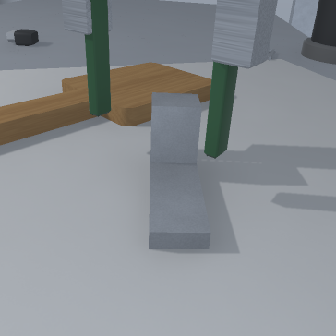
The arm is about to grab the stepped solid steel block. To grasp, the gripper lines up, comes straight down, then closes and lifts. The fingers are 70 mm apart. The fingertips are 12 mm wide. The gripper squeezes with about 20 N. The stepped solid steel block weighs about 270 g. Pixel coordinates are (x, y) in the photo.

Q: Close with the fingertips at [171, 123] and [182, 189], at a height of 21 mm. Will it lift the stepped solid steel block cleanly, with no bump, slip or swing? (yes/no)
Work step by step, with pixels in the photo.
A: Way in: clear.
The fingers overlap it by 20 mm from their tips.
Width at the pads: 20 mm
Once gripped, the pads press on it head-on.
Weight: about 270 g
Center of mass: [174, 157], 15 mm horizontally from the middle of where it's gripped
The pads can hold that.
Answer: yes
